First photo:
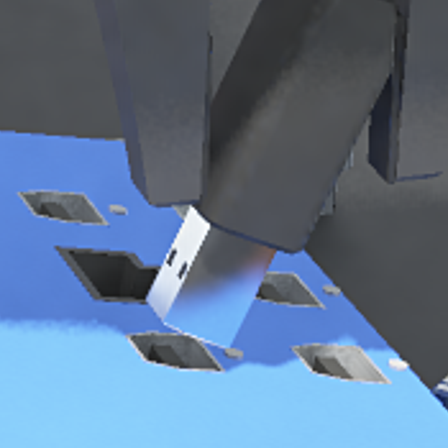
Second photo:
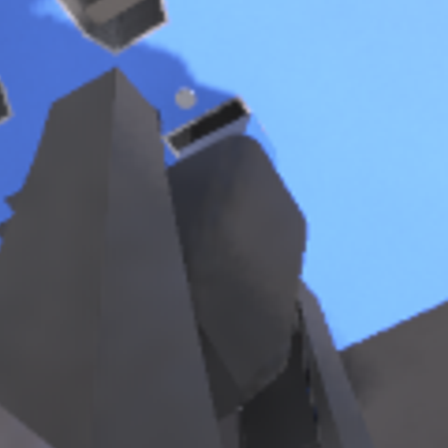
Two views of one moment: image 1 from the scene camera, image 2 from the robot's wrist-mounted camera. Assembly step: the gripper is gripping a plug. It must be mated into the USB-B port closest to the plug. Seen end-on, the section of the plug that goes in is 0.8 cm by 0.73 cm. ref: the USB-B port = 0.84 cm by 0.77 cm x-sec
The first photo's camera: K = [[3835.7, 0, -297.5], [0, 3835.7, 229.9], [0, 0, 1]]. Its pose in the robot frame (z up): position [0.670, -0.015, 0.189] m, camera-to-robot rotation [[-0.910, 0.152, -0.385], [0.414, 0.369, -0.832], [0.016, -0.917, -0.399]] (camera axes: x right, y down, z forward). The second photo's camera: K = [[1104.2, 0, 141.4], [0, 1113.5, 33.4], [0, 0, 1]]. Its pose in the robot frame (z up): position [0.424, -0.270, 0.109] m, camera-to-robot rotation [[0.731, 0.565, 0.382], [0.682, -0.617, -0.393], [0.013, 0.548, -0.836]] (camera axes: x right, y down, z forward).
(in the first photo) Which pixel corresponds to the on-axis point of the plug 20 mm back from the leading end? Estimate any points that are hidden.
(269, 148)

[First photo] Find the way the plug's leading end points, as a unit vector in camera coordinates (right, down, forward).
[-0.39, 0.88, 0.29]

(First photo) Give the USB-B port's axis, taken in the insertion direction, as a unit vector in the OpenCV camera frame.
[-0.17, 0.92, 0.36]

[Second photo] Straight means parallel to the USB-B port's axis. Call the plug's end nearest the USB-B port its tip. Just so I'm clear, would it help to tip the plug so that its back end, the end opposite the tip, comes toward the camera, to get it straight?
No

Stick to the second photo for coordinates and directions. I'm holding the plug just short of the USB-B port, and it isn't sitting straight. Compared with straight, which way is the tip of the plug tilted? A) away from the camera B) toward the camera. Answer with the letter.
A

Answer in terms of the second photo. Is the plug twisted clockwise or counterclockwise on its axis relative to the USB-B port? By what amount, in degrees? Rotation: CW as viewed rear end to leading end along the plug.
1° clockwise

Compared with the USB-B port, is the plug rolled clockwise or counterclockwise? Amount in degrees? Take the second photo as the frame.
1° clockwise

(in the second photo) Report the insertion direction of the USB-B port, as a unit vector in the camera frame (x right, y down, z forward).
[0.08, -0.43, 0.90]

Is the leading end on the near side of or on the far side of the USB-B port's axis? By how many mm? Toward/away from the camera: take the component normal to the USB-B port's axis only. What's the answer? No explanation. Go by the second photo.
0.7 mm to the near side

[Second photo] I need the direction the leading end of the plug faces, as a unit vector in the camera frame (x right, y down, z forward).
[0.21, -0.25, 0.95]

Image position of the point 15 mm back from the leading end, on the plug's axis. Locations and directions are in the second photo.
(213, 226)

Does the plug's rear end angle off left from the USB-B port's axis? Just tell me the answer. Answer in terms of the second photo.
yes

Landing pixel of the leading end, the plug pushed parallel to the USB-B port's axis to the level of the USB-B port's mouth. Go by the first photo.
(176, 357)

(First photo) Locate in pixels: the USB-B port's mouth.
(172, 351)

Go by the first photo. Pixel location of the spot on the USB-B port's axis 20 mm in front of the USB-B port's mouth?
(215, 170)

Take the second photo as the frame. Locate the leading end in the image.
(236, 161)

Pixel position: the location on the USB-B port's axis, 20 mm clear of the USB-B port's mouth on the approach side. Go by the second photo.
(220, 273)

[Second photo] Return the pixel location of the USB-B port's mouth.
(223, 147)

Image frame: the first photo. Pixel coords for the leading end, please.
(184, 323)

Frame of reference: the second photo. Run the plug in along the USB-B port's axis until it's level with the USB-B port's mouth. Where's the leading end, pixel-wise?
(236, 141)

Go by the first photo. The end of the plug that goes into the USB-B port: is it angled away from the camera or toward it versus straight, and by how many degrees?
Toward the camera, 6°

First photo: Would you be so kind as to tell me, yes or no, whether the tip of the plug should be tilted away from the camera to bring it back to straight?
Yes
